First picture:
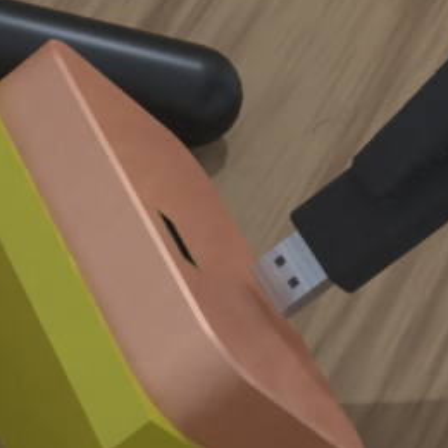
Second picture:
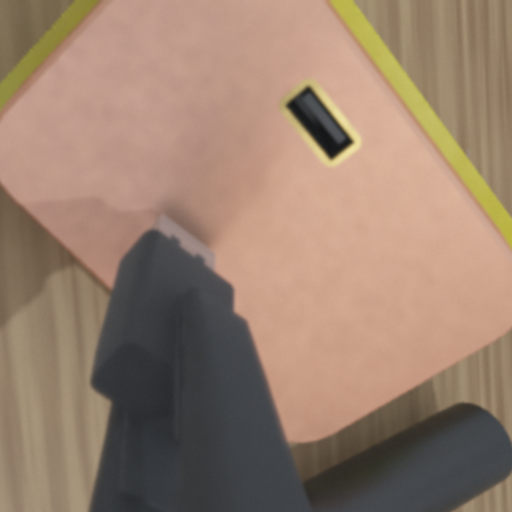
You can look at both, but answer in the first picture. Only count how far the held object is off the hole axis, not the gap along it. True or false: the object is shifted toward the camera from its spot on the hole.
False

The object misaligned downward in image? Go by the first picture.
Yes
